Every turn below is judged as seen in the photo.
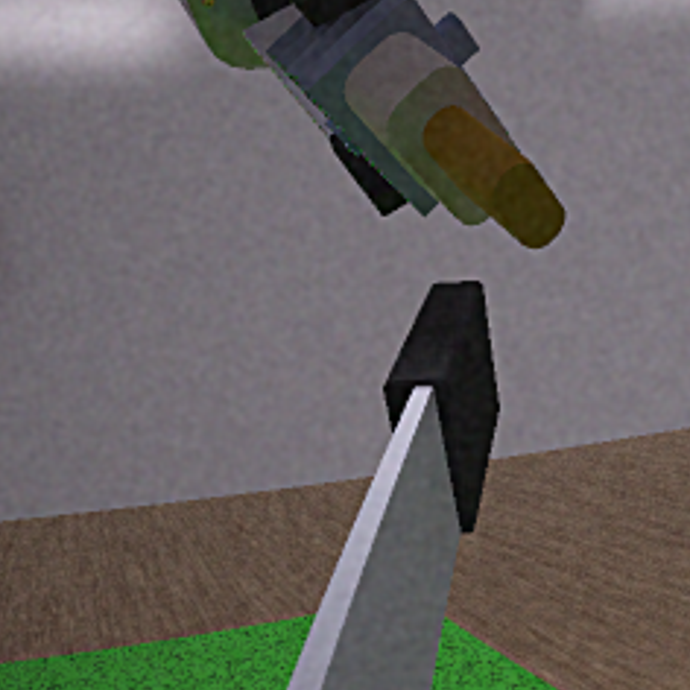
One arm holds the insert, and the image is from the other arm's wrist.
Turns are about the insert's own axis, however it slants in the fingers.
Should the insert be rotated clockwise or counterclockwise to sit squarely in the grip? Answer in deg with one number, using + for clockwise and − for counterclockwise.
16.5
